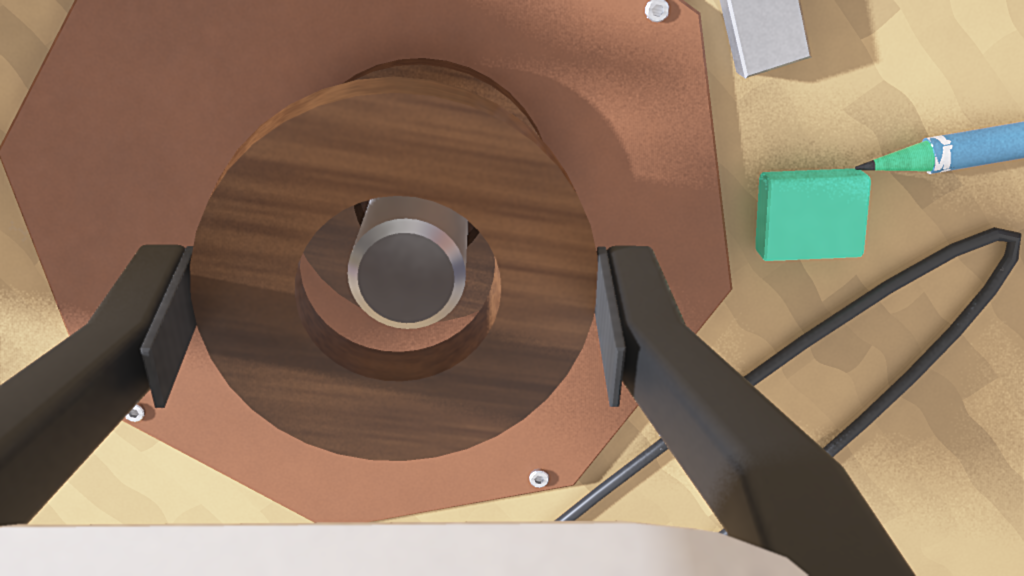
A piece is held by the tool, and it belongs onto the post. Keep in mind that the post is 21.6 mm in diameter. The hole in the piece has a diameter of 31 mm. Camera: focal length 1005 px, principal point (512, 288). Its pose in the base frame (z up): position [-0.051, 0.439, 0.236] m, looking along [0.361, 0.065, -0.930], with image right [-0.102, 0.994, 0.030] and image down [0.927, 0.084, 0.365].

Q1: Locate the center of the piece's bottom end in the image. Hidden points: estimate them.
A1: (398, 266)
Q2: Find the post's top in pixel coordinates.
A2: (406, 278)
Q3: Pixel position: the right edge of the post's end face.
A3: (453, 288)
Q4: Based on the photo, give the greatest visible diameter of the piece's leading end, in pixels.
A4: 385
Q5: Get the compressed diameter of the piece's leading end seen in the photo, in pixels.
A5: 349
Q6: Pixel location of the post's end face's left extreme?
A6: (358, 269)
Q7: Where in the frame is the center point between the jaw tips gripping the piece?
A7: (399, 273)
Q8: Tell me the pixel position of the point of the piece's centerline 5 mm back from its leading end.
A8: (398, 279)
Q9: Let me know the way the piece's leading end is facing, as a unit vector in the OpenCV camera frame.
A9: [-0.11, -0.42, 0.90]
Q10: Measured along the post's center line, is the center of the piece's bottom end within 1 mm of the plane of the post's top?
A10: No
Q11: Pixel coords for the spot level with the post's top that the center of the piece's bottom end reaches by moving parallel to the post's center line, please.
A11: (407, 227)
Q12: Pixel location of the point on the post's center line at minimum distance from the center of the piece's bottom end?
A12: (397, 322)
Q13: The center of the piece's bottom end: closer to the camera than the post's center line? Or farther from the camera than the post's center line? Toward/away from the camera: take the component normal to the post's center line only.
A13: Closer
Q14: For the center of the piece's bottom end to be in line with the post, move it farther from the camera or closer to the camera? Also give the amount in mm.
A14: 9.6 mm farther
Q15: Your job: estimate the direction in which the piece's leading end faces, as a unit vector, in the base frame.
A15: [-0.06, -0.08, -0.99]
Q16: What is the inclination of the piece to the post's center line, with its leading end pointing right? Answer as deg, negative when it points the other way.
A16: -5
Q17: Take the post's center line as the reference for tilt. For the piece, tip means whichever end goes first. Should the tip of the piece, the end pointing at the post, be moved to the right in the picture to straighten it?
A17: Yes
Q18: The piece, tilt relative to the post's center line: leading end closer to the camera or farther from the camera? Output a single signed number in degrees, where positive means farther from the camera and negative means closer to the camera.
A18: -3
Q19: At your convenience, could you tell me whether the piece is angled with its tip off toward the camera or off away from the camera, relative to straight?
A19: Toward
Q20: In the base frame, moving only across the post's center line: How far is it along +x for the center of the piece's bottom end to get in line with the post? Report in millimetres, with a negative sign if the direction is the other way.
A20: 9.7
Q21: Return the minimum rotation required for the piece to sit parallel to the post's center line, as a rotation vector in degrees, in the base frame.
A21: [5, -3, 0]
